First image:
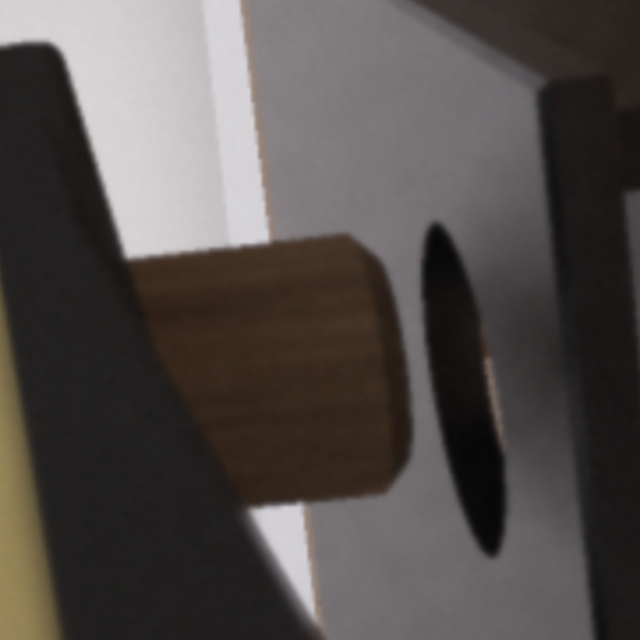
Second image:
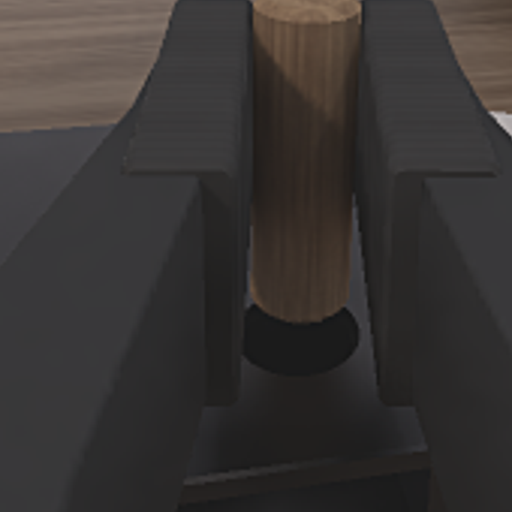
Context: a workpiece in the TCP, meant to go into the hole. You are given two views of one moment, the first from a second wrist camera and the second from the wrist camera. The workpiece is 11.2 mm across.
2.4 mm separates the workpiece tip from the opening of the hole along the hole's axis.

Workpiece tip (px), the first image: (390, 359)
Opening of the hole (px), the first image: (461, 387)
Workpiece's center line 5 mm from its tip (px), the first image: (273, 372)
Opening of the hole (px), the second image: (297, 331)
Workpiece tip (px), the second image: (299, 298)
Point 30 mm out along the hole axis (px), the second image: (299, 85)
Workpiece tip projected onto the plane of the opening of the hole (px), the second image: (299, 315)
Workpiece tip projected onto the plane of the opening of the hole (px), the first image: (445, 352)
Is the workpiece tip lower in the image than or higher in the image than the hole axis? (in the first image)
Higher
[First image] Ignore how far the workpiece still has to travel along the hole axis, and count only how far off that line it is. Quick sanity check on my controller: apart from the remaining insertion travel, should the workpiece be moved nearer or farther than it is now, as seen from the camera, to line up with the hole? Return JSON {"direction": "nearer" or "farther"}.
{"direction": "nearer"}
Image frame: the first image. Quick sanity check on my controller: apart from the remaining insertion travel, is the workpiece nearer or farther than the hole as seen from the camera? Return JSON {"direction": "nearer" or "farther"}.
{"direction": "farther"}
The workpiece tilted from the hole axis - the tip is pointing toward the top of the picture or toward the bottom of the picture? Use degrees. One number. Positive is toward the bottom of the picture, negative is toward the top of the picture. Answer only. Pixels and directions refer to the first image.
1
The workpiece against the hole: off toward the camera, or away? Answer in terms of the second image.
away
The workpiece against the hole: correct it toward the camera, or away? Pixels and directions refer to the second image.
toward the camera
